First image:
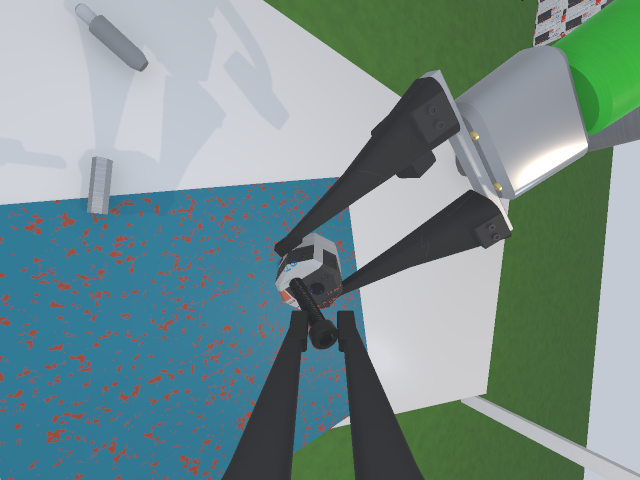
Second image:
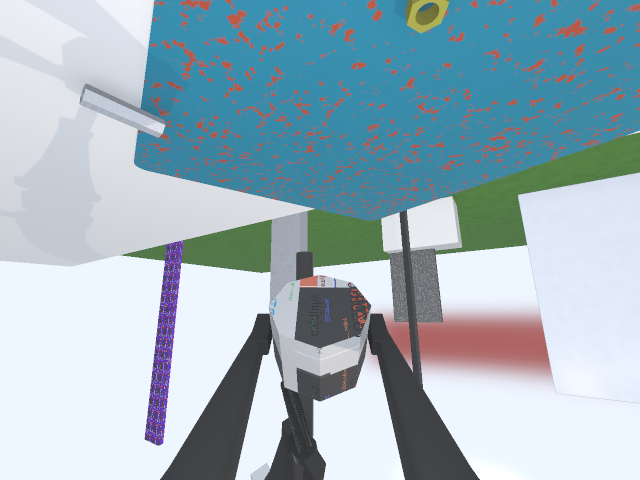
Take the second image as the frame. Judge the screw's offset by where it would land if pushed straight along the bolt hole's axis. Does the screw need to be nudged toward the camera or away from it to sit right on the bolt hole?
Toward it
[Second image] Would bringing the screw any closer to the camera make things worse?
No
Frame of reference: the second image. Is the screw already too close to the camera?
No
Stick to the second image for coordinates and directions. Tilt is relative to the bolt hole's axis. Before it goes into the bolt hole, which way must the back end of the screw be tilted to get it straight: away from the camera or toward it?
The back end must be tilted 20° away from the camera.
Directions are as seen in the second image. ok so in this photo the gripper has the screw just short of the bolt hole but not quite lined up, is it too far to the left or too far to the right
too far to the left
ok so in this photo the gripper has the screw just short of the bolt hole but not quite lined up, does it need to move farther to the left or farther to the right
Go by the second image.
farther to the right
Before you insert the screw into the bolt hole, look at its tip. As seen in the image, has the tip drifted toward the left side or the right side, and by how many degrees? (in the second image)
The left side, 10 degrees
